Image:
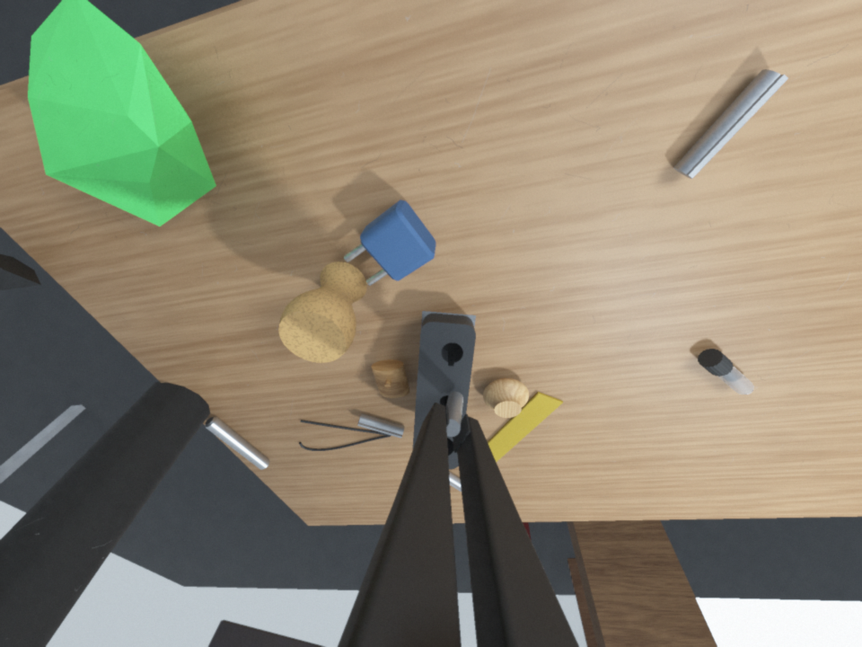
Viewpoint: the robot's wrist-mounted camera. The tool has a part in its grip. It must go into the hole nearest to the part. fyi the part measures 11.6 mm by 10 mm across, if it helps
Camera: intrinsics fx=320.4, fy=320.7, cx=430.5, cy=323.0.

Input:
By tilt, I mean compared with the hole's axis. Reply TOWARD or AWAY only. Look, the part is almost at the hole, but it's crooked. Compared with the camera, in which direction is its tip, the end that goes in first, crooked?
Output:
AWAY
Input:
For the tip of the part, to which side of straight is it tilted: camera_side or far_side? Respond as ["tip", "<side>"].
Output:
["tip", "far_side"]
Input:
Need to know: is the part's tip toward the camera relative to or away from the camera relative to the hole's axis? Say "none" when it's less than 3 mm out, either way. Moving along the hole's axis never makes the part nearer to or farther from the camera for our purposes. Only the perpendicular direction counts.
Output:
Toward
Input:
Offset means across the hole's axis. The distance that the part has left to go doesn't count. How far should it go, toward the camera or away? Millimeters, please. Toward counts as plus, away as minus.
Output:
-6 mm
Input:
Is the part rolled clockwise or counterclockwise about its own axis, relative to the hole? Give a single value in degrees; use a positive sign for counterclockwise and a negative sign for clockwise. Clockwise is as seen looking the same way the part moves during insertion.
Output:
-42
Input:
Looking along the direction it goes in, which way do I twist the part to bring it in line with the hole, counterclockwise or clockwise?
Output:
Twist it 42° counterclockwise.
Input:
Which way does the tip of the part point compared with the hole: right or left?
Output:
Right
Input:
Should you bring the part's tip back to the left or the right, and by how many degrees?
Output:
The left, 5°
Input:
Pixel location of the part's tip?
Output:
(455, 398)
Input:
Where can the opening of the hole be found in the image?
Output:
(447, 402)
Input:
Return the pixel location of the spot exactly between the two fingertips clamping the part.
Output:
(450, 420)
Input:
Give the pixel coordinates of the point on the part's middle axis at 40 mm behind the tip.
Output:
(451, 426)
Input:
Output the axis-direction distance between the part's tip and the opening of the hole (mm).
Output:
5 mm
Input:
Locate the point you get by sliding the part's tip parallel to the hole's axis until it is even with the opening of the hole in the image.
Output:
(455, 394)
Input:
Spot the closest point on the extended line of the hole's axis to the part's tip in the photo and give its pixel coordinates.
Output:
(447, 406)
